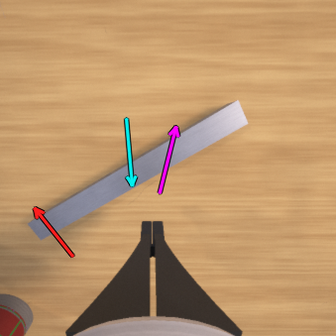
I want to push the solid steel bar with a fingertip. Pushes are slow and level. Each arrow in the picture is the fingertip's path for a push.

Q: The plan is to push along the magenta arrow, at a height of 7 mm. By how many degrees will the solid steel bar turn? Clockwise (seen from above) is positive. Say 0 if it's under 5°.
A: -15
